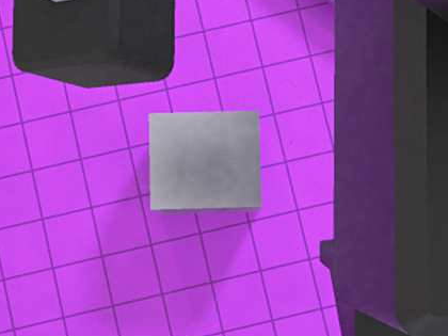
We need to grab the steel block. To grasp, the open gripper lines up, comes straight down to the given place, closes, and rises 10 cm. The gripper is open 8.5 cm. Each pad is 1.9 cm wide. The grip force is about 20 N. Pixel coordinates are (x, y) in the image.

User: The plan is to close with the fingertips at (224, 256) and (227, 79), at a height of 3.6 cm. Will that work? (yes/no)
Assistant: yes
